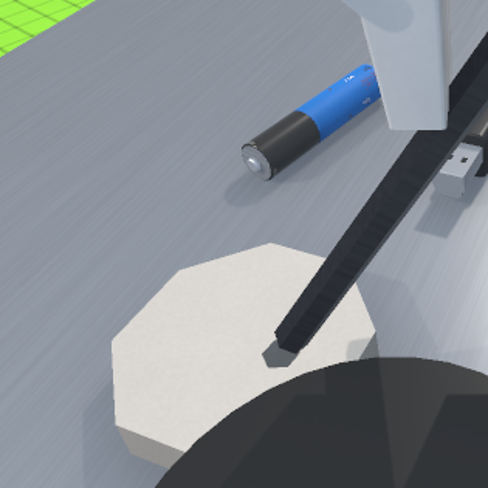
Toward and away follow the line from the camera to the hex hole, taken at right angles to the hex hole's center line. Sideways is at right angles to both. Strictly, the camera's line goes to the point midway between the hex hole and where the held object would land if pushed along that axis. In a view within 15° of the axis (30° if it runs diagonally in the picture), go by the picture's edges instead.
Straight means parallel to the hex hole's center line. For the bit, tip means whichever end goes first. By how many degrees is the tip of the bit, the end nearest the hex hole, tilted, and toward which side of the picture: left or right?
31° to the left
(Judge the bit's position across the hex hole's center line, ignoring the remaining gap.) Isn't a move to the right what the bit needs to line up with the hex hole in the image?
No
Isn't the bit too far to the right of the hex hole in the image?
Yes
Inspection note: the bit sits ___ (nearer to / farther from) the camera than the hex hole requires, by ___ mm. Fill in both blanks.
Nearer to, 3.5 mm
